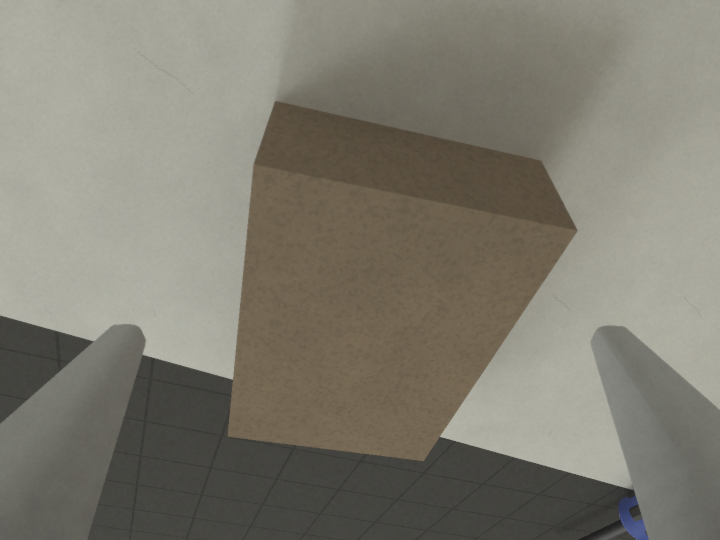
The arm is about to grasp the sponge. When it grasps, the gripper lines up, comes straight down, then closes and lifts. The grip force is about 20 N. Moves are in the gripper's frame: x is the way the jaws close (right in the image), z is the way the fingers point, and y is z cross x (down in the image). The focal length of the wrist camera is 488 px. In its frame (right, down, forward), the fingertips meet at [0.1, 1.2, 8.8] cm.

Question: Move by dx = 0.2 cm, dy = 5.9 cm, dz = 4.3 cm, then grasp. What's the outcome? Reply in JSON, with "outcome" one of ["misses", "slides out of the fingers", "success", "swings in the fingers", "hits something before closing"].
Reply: {"outcome": "hits something before closing"}

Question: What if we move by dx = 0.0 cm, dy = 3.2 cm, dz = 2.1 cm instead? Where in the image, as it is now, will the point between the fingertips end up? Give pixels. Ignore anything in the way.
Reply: [366, 353]

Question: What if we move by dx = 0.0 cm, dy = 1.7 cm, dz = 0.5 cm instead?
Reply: [366, 368]

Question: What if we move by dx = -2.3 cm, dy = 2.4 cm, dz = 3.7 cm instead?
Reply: [283, 287]

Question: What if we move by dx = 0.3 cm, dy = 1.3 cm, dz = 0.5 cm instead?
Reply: [382, 357]
